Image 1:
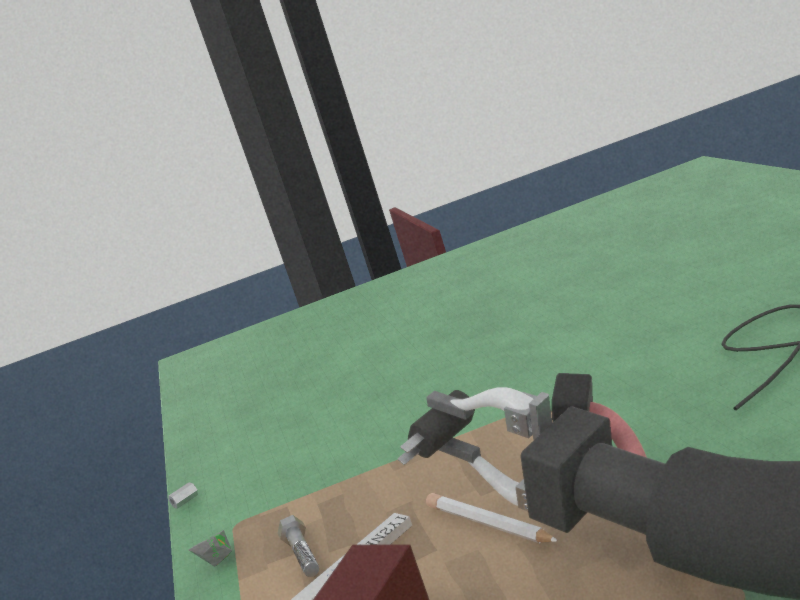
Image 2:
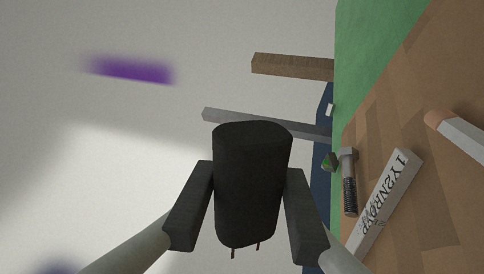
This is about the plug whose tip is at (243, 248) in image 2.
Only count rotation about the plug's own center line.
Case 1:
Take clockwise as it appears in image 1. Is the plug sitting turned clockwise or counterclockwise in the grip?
Clockwise
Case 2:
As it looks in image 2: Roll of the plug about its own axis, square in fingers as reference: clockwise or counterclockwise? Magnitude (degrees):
Counterclockwise, 24°
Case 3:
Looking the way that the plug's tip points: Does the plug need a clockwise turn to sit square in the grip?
Yes
